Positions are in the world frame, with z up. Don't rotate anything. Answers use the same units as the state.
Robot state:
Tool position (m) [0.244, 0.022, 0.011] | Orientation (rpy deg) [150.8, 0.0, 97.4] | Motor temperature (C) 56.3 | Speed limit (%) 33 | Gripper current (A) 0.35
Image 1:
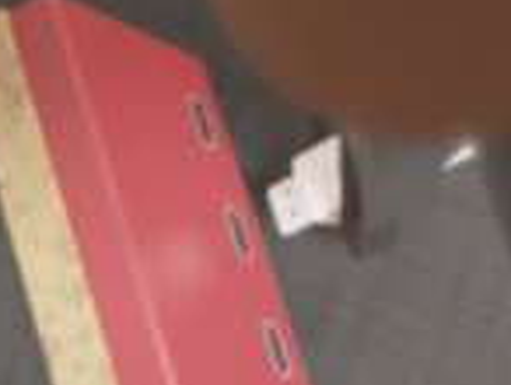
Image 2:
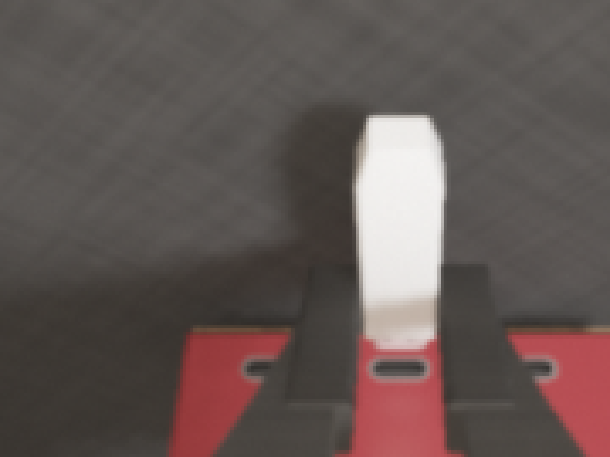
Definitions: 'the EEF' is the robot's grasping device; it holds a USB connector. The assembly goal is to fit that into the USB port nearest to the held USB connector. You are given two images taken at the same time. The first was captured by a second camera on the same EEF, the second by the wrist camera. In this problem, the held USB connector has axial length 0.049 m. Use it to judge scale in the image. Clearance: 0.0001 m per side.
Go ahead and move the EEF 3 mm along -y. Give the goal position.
[0.244, 0.019, 0.011]
